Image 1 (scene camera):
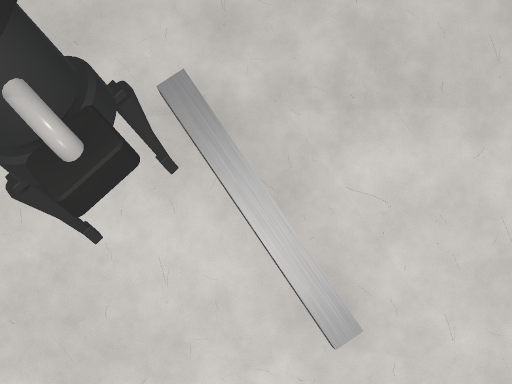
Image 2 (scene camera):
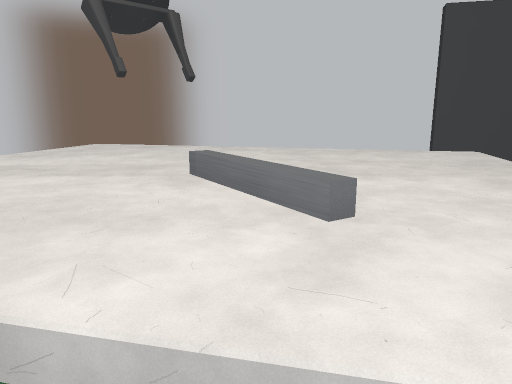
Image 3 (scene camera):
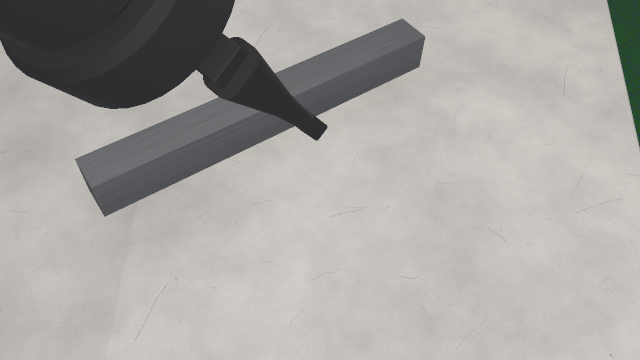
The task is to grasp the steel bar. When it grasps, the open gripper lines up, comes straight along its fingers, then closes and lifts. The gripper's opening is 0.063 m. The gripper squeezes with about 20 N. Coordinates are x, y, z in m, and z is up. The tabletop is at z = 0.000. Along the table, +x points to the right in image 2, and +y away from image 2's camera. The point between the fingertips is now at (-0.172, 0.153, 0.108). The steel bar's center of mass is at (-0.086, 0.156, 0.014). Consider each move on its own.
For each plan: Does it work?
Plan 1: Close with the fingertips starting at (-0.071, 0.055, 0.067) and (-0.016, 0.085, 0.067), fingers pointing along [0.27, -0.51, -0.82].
No.
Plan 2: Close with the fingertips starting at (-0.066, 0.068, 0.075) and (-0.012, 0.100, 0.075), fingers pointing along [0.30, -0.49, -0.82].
No.
